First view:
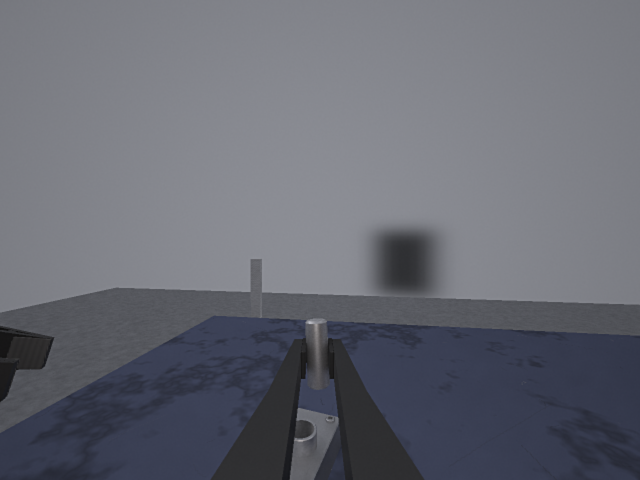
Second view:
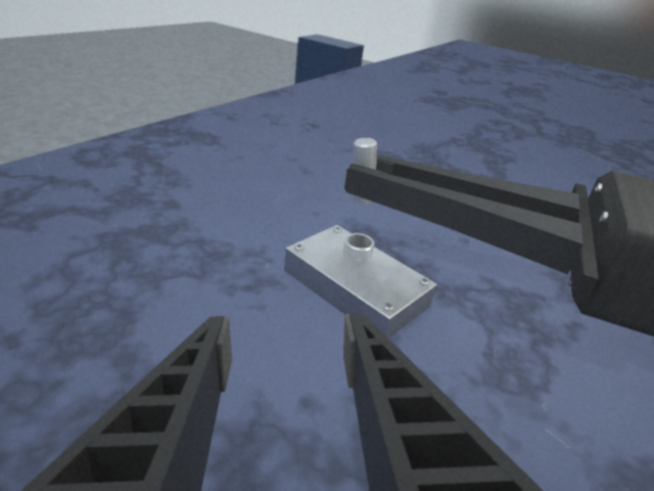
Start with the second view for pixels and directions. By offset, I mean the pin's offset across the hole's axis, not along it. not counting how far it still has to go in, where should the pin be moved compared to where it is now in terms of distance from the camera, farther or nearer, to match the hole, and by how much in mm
nearer, 10.5 mm
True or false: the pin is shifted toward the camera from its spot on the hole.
False
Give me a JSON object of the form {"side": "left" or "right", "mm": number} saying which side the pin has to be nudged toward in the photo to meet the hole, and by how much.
{"side": "right", "mm": 1.5}
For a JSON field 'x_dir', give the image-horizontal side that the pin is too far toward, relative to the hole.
left
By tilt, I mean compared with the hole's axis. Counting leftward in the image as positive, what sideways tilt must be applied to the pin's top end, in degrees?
-8°
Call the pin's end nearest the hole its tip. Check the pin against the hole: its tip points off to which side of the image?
Right
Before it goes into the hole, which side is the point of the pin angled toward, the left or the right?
It's angled toward the right.
